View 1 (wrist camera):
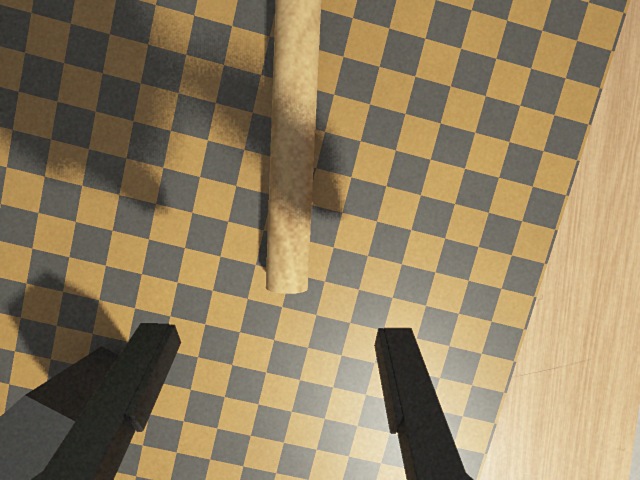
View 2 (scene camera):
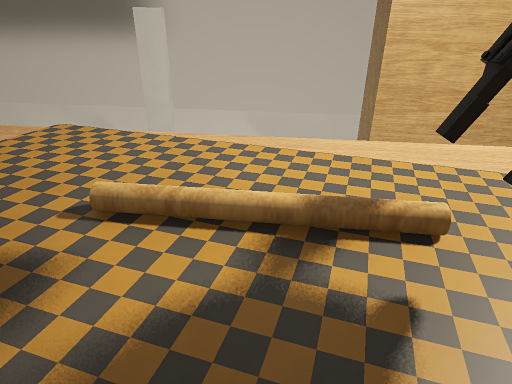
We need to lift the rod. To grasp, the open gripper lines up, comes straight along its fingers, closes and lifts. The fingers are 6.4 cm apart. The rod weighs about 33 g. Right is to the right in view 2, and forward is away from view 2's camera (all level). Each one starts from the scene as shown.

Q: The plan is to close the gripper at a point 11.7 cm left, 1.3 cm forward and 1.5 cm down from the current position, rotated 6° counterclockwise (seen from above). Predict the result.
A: The fingers miss it, and close on air.

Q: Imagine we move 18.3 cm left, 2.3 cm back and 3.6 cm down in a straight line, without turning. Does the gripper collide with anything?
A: Yes.

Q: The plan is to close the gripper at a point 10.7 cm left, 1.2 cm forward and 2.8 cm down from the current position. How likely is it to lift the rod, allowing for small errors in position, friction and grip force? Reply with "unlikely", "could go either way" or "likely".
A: could go either way

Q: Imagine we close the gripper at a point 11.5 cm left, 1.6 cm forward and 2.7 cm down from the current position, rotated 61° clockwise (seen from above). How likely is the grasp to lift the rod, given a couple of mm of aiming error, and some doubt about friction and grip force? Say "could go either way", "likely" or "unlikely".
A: unlikely

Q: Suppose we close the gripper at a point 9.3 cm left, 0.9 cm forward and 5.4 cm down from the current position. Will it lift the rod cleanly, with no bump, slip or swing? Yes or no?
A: No

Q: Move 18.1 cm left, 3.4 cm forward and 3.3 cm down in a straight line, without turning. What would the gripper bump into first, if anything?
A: Nothing

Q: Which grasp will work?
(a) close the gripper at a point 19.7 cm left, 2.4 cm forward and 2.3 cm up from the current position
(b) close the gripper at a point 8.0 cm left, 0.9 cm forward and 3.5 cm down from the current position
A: (b)
